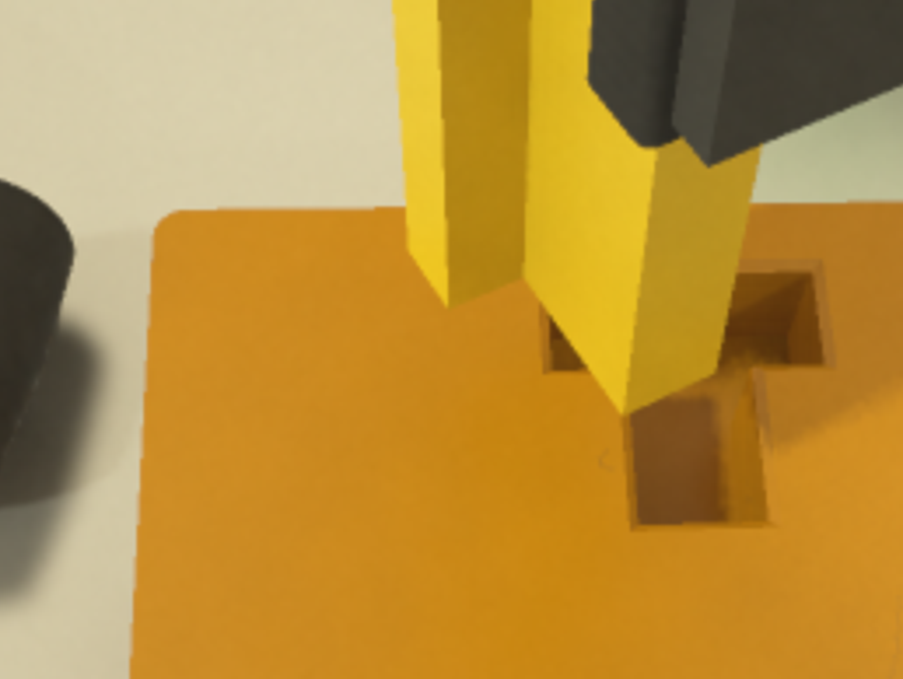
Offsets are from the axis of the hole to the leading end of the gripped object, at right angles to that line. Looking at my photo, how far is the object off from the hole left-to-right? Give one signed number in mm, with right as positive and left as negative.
-9.2 mm
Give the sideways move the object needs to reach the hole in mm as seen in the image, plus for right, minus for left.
+9.2 mm
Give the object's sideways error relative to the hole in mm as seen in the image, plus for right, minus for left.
-9.2 mm
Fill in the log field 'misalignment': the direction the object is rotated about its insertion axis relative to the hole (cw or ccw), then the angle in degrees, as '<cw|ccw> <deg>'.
ccw 27
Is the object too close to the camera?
Yes.
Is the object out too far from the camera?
No
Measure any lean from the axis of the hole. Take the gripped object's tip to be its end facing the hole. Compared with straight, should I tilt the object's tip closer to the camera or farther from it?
Farther from the camera.
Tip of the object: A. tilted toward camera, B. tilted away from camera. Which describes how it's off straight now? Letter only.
A
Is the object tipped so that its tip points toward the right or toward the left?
Its tip points toward the right.
